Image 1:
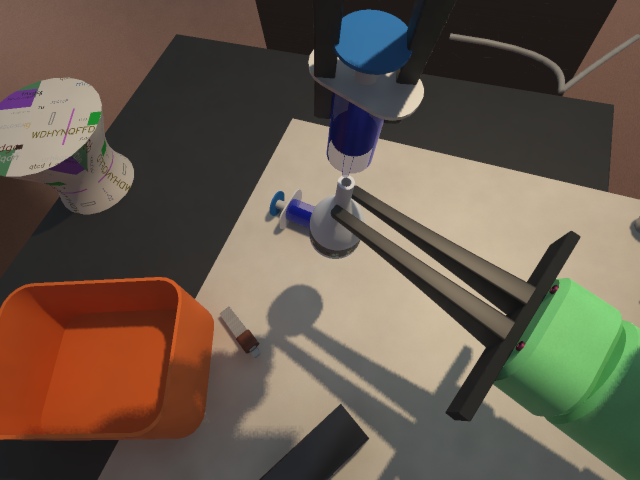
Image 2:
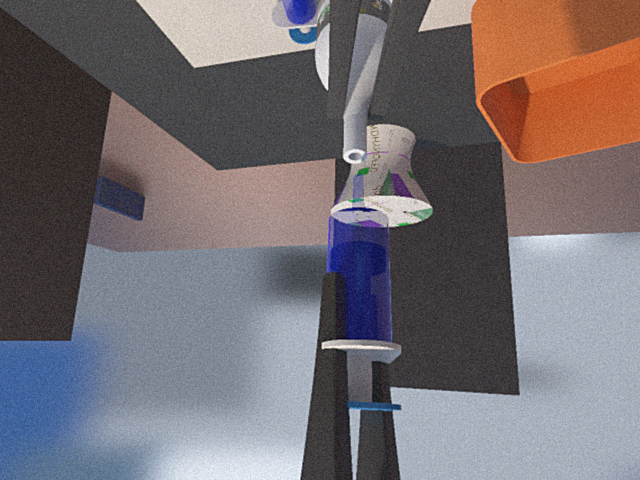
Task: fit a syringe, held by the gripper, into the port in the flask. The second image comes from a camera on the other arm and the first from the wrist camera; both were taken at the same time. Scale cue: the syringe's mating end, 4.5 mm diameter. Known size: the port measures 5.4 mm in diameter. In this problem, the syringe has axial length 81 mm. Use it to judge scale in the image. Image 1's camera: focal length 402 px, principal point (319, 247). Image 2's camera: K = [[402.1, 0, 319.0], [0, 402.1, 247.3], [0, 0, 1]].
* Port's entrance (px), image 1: (346, 182)
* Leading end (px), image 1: (345, 174)
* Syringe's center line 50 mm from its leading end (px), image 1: (359, 106)
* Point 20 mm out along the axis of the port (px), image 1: (351, 160)
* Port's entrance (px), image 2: (355, 156)
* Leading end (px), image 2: (358, 176)
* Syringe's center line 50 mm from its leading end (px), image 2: (358, 307)
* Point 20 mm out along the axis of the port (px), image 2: (354, 202)
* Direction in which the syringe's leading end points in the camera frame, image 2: [0.04, -0.92, 0.39]
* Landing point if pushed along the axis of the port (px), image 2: (358, 158)
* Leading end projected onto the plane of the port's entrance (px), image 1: (343, 183)
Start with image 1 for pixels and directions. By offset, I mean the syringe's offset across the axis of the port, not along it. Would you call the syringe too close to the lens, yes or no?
Yes
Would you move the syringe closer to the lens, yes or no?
No
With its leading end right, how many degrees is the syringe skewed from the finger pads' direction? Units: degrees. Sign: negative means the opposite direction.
0
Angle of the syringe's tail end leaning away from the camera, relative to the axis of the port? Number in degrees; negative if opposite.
0
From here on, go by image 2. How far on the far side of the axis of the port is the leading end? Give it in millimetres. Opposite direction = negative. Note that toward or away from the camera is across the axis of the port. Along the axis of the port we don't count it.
1
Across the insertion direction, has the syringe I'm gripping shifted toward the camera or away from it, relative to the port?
It has shifted away from the camera.
